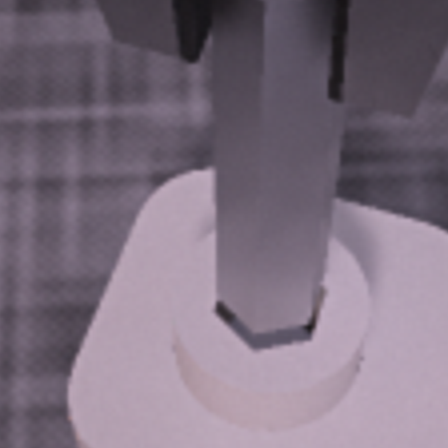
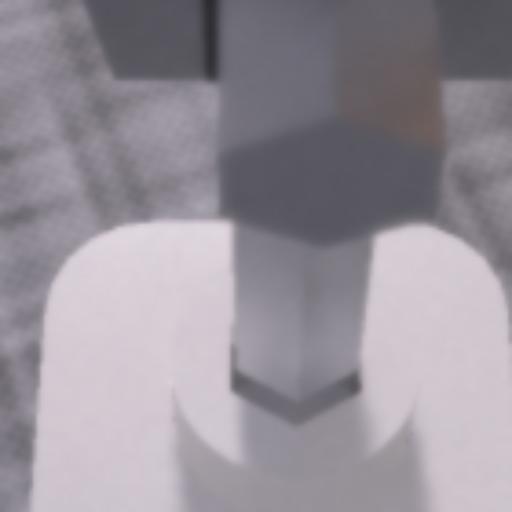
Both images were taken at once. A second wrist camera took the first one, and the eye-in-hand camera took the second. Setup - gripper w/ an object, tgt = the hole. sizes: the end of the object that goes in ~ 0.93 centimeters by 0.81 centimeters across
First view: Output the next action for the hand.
It's lined up and straight, so slide it straight in.
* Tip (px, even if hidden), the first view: x=270, y=289
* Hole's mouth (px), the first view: x=270, y=300
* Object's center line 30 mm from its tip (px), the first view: x=282, y=80
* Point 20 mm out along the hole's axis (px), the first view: x=277, y=178
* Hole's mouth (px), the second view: x=295, y=357
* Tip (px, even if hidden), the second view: x=296, y=341
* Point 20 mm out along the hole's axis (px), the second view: x=302, y=209
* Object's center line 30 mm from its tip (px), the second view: x=308, y=85
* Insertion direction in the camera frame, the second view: [0.00, 0.52, 0.86]
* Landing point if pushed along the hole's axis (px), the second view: x=295, y=355
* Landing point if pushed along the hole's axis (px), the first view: x=270, y=302
